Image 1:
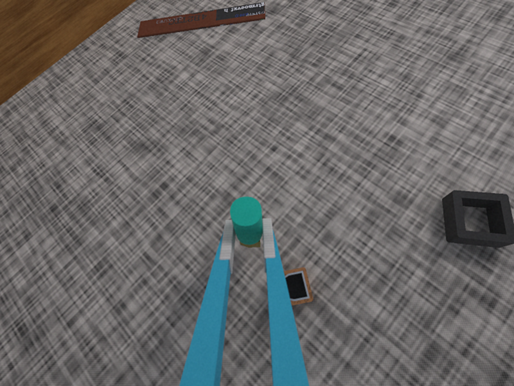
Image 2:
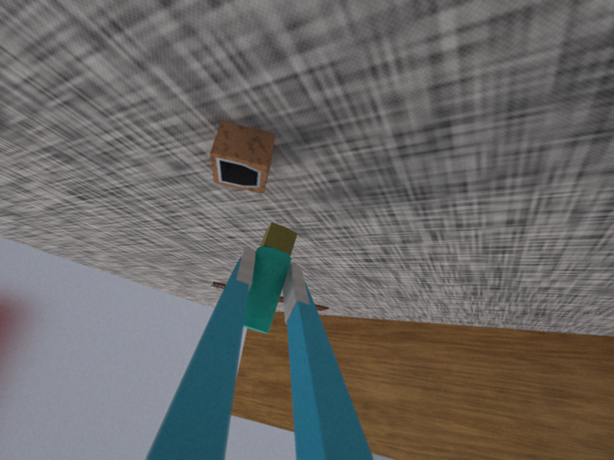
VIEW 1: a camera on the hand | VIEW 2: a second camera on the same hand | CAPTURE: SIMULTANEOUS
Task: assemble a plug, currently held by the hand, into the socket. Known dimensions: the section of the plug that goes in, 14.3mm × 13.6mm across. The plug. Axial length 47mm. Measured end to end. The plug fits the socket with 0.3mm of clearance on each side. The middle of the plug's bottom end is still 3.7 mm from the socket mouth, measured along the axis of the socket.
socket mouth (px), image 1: [293, 286]
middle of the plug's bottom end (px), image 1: [250, 237]
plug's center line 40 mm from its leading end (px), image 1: [246, 215]
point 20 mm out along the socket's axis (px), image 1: [293, 284]
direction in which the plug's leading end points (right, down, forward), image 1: [0.03, 0.44, 0.90]
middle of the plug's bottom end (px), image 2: [281, 231]
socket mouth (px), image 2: [239, 175]
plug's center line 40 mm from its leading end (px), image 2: [254, 311]
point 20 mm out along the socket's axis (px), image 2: [226, 222]
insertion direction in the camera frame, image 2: [0.15, -0.91, 0.39]
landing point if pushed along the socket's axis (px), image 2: [283, 224]
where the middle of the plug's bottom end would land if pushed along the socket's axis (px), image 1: [251, 238]

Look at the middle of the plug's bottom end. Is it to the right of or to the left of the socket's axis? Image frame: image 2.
right

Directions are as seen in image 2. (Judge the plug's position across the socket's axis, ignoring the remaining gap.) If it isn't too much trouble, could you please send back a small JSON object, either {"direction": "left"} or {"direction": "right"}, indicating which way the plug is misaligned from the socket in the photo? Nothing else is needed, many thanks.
{"direction": "right"}

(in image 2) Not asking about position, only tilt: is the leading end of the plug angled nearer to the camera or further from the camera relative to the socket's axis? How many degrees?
nearer, 3 degrees

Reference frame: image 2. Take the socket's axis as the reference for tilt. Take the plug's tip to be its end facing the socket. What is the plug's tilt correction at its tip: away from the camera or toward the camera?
The tip needs 3° away from the camera.

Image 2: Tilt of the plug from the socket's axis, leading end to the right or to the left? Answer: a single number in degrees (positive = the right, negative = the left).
7

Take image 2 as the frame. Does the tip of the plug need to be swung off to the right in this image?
No.

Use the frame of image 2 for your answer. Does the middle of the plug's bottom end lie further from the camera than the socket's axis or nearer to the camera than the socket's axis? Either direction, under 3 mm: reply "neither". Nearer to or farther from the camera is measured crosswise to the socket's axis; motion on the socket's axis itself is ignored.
further

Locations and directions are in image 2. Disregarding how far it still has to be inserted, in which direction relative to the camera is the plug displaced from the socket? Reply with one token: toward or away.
away

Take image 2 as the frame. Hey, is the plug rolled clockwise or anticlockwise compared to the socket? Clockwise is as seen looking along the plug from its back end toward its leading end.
clockwise

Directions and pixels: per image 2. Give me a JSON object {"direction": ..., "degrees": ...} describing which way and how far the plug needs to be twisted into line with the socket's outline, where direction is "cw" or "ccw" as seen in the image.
{"direction": "ccw", "degrees": 8}

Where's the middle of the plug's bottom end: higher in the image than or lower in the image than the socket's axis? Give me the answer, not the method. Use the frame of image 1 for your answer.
higher

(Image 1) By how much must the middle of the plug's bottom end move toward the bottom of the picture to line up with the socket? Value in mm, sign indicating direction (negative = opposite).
32.1

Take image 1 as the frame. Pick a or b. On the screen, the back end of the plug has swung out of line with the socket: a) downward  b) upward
b

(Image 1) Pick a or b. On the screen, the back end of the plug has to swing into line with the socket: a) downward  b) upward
a
